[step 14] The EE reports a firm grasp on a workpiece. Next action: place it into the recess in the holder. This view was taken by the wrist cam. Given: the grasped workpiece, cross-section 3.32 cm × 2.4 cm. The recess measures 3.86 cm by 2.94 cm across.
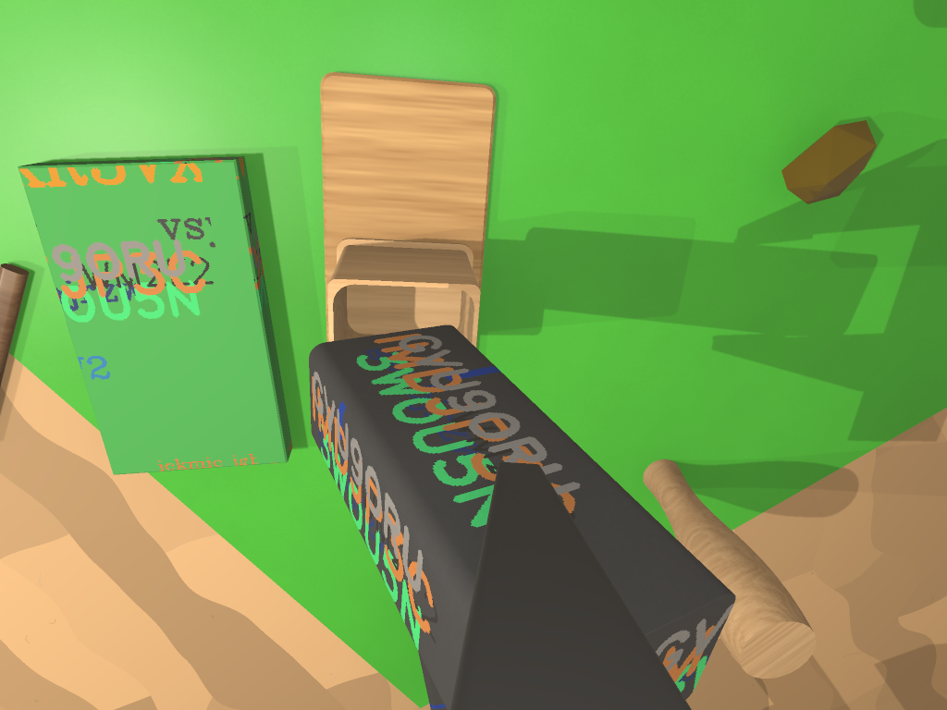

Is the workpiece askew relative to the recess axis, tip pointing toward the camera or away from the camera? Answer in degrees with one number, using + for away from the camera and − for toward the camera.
-6
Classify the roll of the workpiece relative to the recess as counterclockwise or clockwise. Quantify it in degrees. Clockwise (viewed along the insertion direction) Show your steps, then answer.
Across its tip, its midline runs from [309, 396] to [454, 369]
Matched to the recess, that would run from [309, 396] to [454, 369]
So it's rolled about 0°
So: 0 deg
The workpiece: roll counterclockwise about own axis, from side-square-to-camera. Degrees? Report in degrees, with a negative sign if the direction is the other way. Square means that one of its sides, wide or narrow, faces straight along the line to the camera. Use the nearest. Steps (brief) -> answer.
Across its tip, its midline runs from [309, 396] to [454, 369]
Square to the camera, that would run from [322, 428] to [447, 337]
So it's rolled about 32° clockwise
So: -32
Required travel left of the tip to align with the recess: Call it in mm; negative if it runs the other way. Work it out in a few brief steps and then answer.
Tip at [386, 382], recess at [403, 336]
Gap along the axis ≈ 39.3 mm
Pushed straight in, it lands at [391, 320]
Its miss has a component of 13.5 px left
Scale that way ≈ 3.62 px/mm
Offset = 13.5 / 3.62 = 3.7 mm
So: -3.7
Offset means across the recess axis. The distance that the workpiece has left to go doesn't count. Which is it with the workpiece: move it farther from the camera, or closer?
Move it farther from the camera, 4.7 mm.
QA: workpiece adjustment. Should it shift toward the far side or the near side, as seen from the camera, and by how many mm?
Far side, 4.7 mm
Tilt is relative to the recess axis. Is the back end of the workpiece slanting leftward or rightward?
It slants rightward.
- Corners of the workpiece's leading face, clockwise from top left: [308, 344], [458, 322], [449, 412], [311, 443]
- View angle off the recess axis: 21 deg
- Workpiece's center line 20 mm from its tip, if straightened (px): [382, 428]
